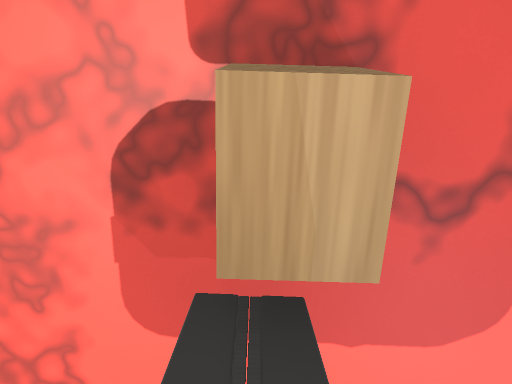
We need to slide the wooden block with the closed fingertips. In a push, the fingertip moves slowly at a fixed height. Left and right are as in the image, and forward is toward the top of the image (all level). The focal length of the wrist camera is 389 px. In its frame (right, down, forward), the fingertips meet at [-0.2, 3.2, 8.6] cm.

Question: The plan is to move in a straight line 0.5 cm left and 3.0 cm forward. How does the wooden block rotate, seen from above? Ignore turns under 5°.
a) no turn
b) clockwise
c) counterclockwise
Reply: b

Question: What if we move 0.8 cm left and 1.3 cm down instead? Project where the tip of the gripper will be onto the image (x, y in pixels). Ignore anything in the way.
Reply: [218, 299]

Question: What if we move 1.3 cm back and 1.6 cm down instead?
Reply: [251, 331]
